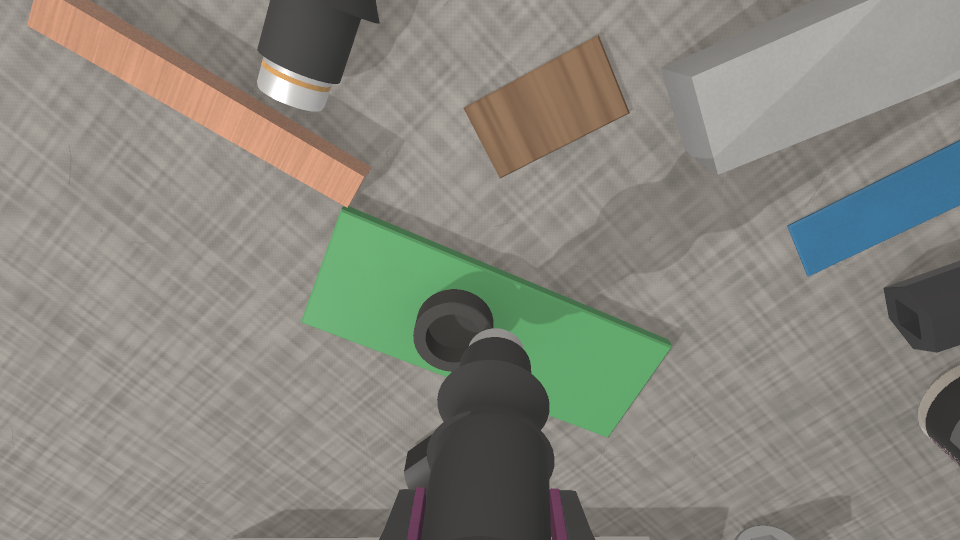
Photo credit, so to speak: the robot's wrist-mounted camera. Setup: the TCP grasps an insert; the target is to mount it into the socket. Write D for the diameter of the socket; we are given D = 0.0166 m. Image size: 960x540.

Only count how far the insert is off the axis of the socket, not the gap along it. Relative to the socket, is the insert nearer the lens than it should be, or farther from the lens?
Farther
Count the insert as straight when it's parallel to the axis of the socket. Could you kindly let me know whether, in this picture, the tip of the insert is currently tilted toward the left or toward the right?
The tip is tilted toward the right.
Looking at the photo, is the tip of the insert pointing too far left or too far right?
It's pointing too far right.
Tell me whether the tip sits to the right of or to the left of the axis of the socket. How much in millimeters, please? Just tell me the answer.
Right, 12.6 mm
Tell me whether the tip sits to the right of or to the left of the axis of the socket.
Right
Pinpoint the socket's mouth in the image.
(453,339)
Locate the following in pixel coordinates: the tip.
(496,351)
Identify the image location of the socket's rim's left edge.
(425,337)
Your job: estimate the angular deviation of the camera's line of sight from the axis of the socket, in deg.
32°
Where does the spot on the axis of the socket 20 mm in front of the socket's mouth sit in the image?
(449,379)
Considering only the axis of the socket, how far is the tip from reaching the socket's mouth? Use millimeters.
4.2 mm
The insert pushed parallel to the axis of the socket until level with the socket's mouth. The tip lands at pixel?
(495,343)
